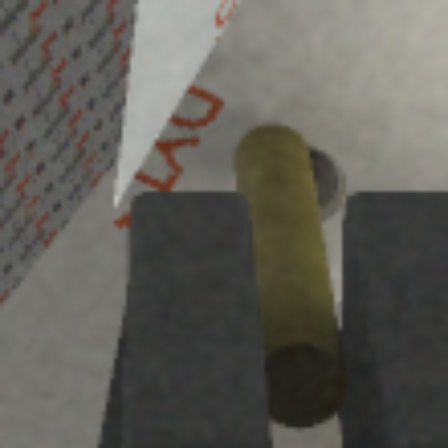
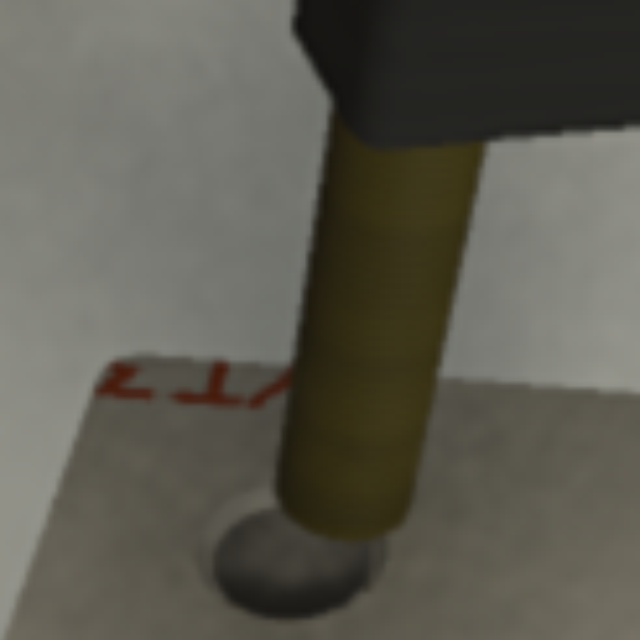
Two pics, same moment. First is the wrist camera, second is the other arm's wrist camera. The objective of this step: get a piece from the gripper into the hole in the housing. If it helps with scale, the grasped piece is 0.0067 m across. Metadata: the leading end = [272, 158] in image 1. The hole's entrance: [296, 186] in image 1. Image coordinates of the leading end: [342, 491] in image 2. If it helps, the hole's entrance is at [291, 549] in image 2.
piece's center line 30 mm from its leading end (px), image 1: [295, 350]
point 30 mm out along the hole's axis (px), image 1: [304, 431]
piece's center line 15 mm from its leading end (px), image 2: [388, 238]
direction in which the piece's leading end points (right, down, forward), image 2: [-0.13, 0.76, 0.63]
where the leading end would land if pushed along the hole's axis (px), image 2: [343, 501]
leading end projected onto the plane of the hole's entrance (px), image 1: [272, 154]
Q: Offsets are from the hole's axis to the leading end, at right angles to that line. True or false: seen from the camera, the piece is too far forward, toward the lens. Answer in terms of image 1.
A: True
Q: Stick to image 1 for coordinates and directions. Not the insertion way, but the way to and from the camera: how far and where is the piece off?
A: 3.4 mm too close to the camera
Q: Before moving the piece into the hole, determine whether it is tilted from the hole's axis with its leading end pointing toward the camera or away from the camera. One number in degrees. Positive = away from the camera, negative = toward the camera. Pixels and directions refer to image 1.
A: 8
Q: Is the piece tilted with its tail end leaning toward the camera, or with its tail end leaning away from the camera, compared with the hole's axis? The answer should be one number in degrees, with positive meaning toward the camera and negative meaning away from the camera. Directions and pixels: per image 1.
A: 8
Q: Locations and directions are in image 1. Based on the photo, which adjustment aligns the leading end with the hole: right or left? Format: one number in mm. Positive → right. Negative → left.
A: 2.1
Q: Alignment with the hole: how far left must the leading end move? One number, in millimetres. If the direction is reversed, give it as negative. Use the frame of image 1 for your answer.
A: -2.1
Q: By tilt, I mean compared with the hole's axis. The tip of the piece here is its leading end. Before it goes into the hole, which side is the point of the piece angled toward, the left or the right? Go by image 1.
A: It's angled toward the left.
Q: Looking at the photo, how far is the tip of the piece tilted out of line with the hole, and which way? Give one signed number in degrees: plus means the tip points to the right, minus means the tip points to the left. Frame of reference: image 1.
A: -3°
